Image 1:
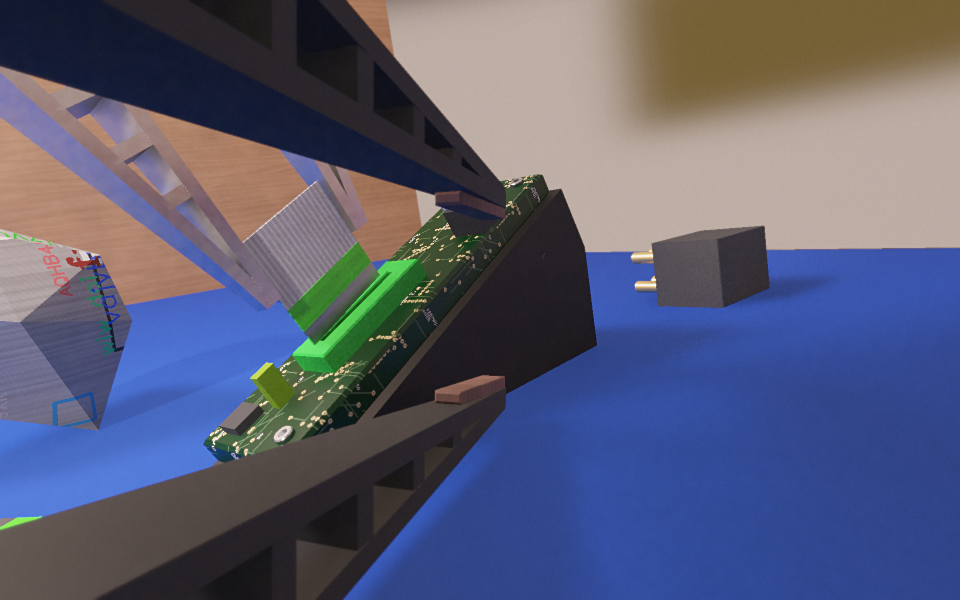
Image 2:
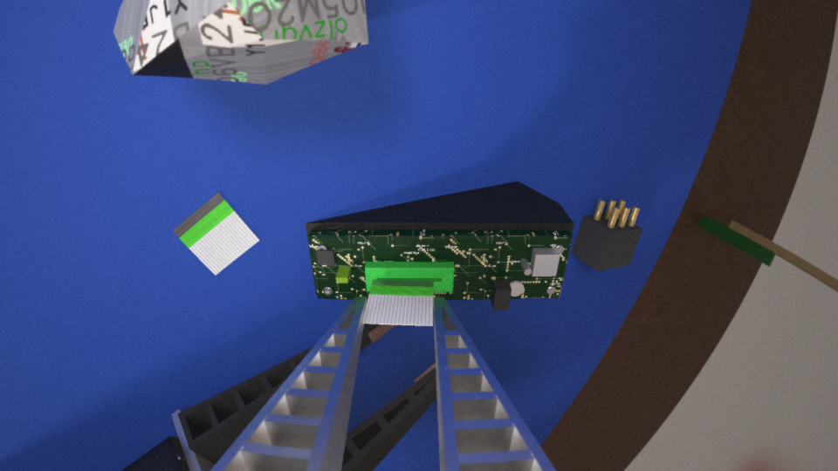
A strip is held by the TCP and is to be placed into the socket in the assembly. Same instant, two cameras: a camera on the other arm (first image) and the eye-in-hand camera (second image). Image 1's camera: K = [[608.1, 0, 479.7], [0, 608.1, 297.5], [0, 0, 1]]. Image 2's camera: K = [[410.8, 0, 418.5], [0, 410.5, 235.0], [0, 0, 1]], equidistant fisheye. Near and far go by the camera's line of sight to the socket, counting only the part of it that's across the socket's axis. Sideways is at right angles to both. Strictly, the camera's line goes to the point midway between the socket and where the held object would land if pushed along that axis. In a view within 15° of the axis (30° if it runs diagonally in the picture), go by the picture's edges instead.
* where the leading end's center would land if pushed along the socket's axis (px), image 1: [349, 310]

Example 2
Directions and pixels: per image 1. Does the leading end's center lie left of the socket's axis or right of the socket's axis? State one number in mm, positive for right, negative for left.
-2.4
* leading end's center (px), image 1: [348, 308]
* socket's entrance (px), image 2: [409, 280]
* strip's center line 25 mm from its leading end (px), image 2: [397, 321]
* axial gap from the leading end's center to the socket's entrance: 0.6 mm

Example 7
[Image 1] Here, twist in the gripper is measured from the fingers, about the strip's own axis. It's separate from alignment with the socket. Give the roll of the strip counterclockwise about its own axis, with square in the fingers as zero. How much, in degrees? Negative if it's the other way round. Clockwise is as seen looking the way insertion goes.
0
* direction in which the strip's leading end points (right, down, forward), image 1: [0.43, 0.76, 0.48]

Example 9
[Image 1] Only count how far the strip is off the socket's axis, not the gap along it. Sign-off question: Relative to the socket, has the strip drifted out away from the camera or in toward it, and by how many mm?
In toward the camera, 1.0 mm

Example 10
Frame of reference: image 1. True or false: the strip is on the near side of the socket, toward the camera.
True
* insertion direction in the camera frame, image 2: [0.00, -0.47, 0.88]
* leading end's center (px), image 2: [403, 281]

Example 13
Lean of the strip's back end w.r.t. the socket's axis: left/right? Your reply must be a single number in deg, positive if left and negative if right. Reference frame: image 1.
+2

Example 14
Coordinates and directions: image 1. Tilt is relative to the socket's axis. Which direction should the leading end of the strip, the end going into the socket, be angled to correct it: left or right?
left
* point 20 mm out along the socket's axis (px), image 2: [408, 312]
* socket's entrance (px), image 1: [357, 303]
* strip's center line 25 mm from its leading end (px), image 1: [284, 218]
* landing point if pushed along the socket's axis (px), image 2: [403, 280]

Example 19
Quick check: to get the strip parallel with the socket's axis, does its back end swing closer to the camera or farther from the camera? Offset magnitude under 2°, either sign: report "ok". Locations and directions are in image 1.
ok
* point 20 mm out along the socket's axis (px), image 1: [311, 231]
